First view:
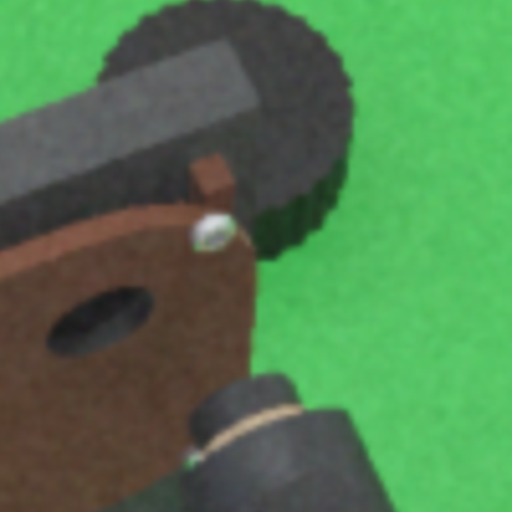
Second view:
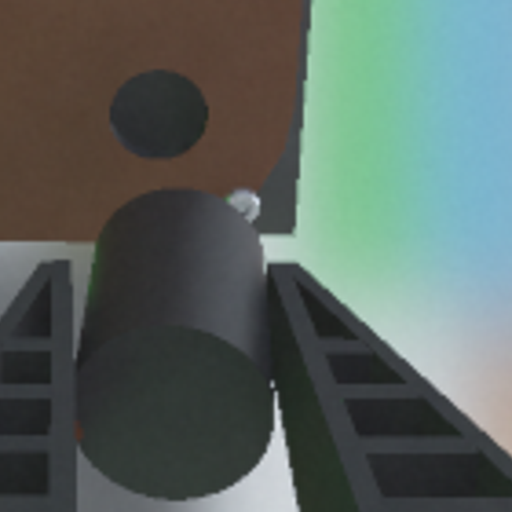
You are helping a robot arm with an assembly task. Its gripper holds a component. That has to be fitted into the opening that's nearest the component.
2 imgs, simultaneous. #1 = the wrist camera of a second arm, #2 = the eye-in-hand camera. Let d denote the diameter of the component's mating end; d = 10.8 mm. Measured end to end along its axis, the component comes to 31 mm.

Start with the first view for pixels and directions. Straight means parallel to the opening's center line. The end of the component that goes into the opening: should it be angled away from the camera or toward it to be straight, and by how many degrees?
Away from the camera, 5°

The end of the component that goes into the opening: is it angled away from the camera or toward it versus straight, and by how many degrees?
Toward the camera, 5°
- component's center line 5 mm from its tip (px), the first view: [259, 446]
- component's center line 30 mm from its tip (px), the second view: [171, 405]

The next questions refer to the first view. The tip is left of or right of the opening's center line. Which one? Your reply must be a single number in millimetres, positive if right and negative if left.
8.2
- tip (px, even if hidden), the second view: [180, 237]
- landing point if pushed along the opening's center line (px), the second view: [173, 178]
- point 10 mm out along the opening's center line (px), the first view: [143, 409]
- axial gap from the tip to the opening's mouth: 13.5 mm
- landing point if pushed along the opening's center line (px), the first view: [178, 282]

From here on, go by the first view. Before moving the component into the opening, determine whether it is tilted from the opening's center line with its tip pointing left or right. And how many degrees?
right, 2°
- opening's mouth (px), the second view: [158, 115]
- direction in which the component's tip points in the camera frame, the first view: [-0.39, -0.87, 0.31]
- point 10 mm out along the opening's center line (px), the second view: [162, 154]
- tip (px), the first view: [238, 400]
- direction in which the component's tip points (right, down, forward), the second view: [0.10, -0.32, 0.94]
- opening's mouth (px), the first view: [100, 322]

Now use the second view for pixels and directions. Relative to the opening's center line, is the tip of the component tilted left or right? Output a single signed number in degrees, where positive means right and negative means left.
5

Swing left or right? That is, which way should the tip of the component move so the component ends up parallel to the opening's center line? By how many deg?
left, 5°
